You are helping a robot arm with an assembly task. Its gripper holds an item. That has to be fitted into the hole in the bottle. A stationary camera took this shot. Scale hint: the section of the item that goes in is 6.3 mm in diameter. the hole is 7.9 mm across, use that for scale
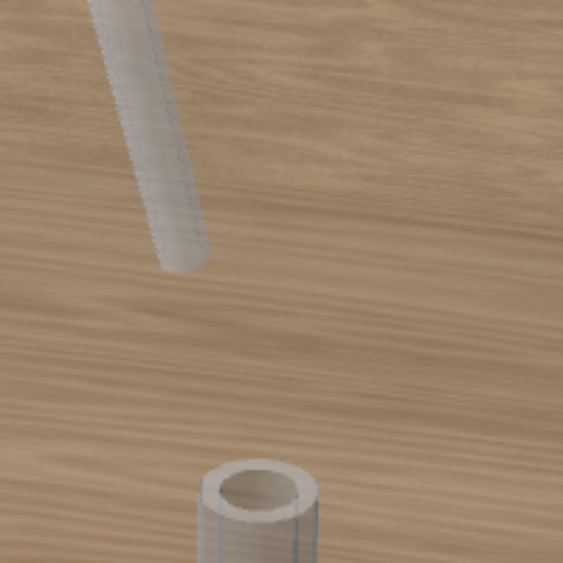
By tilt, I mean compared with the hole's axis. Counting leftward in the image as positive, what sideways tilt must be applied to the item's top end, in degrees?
-12.7°

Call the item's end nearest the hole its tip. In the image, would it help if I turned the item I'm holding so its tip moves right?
No

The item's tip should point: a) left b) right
a

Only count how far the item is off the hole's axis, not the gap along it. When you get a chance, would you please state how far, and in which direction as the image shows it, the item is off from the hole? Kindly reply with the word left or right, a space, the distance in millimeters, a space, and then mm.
left 7.4 mm
